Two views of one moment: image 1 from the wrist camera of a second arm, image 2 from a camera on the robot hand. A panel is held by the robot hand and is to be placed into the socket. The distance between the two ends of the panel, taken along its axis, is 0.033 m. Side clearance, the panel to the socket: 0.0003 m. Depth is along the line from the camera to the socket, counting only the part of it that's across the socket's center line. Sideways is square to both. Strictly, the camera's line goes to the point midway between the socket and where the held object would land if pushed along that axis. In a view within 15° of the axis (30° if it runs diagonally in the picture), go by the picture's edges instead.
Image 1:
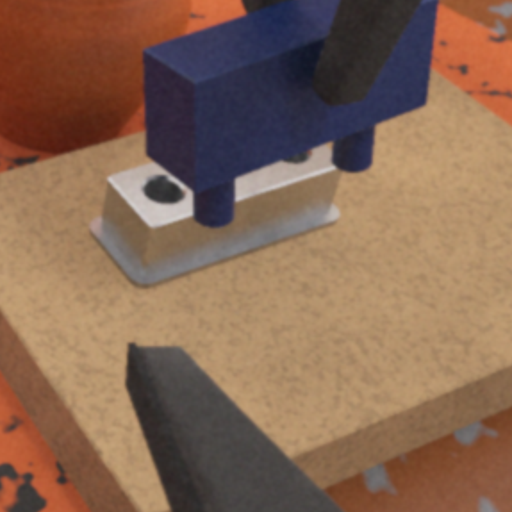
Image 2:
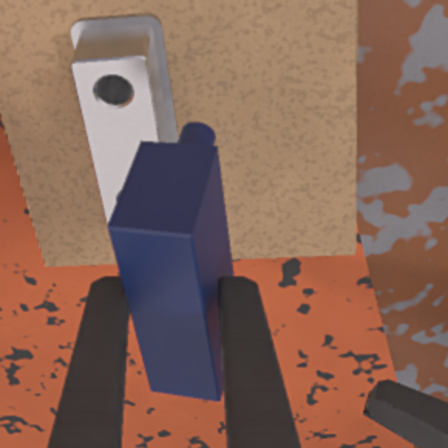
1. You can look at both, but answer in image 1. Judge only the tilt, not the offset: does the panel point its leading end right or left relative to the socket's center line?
Right

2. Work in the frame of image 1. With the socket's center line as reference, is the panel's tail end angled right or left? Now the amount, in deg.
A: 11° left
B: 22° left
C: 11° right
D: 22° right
A

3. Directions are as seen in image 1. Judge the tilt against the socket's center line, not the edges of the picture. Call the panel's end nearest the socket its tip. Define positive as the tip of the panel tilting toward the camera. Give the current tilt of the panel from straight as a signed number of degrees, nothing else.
4

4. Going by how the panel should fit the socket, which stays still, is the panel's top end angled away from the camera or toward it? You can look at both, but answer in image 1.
The top end is angled 4 degrees away from the camera.

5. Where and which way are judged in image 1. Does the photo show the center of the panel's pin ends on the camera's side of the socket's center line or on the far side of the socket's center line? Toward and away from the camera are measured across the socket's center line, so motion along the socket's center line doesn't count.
Camera's side

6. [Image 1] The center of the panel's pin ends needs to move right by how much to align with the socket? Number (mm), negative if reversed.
-10.5

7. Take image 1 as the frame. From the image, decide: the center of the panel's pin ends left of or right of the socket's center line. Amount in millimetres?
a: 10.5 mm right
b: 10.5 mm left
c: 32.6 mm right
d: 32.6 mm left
a

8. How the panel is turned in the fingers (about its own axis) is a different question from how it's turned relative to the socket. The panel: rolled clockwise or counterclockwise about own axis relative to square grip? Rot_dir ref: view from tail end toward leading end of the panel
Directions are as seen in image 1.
Counterclockwise

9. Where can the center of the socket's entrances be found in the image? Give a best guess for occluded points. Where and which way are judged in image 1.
(227, 169)

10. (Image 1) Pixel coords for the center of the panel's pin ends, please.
(283, 190)

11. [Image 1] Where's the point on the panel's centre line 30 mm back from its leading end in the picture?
(290, 38)

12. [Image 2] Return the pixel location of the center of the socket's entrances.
(124, 148)

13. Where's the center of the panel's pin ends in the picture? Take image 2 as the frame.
(207, 187)

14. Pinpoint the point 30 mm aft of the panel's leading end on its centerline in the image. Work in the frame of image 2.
(172, 309)

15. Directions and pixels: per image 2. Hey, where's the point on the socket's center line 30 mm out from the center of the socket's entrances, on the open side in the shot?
(105, 250)

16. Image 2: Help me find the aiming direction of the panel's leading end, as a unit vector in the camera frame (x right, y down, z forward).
[0.23, -0.62, 0.75]

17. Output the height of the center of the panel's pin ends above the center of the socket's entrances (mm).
10.0 mm

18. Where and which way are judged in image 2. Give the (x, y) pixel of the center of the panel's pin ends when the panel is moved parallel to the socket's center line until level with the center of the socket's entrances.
(208, 156)

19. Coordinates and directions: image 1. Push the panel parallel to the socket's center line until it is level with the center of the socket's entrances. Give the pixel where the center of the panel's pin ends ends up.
(271, 232)
